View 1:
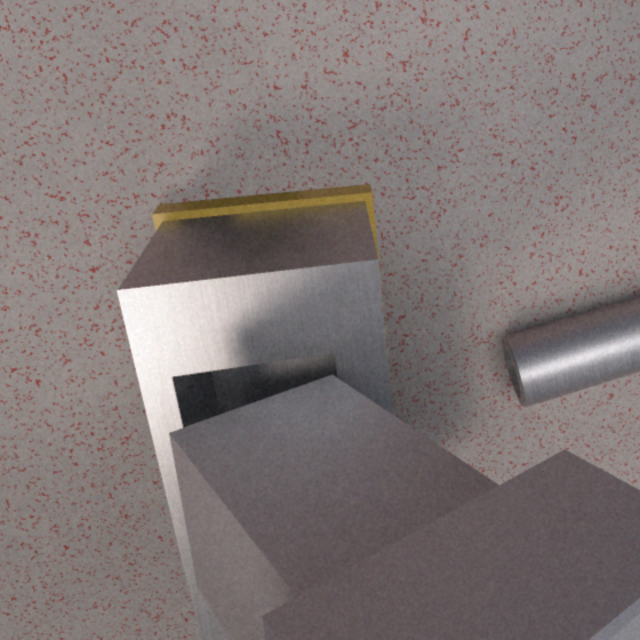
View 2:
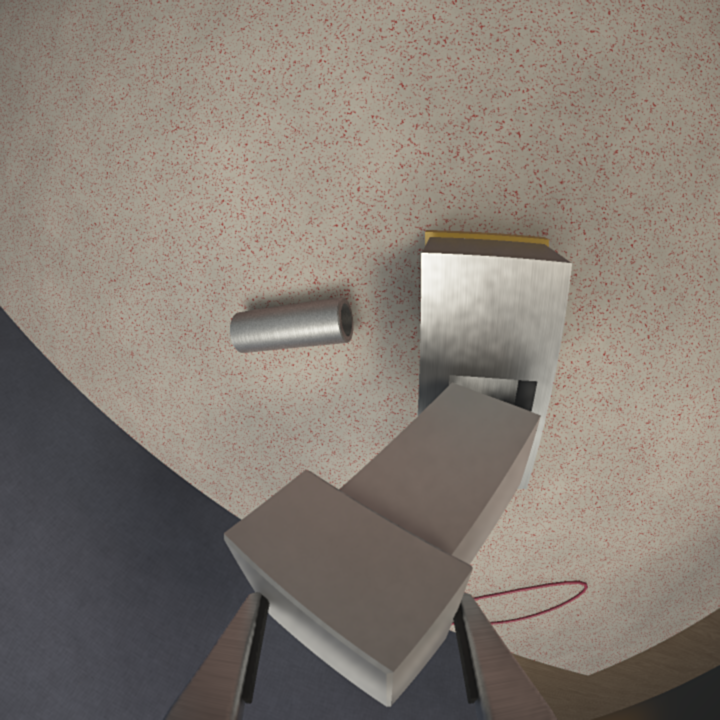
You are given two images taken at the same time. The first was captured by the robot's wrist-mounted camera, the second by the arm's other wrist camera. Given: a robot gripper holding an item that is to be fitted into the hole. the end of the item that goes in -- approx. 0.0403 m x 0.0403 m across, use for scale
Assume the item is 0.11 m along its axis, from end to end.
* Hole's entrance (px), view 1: (266, 430)
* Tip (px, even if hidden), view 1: (266, 474)
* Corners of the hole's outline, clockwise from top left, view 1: (171, 376), (334, 352), (350, 478), (200, 505)
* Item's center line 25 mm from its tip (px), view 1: (310, 521)
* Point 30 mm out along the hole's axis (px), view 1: (257, 506)
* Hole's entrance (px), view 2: (488, 416)
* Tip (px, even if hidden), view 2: (489, 434)
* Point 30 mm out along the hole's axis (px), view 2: (492, 456)
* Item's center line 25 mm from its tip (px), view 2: (462, 469)
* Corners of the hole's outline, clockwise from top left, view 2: (449, 375), (537, 381), (522, 452), (443, 447)
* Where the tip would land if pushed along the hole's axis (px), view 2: (487, 413)
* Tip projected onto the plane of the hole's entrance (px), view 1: (270, 434)
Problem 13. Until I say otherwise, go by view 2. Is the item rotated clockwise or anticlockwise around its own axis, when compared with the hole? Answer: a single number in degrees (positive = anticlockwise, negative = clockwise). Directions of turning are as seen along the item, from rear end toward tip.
-1.7
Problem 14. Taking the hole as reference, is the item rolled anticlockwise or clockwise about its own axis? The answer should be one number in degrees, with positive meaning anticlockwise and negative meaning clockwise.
-1.7
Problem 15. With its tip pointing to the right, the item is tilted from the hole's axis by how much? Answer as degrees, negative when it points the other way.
27.3
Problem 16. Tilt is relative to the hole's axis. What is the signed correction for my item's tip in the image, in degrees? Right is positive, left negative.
-27.3°
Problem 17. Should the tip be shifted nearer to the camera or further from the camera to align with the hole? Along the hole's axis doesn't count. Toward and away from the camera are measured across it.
Further
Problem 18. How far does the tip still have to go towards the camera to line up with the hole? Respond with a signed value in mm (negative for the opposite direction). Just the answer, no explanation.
-2
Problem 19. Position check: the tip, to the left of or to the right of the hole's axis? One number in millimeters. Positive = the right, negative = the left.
-1
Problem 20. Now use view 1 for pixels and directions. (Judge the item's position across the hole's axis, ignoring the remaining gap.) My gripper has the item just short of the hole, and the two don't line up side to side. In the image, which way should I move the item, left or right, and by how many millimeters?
Left, 1 mm
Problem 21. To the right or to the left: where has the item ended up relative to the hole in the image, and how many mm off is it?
To the right, 1 mm
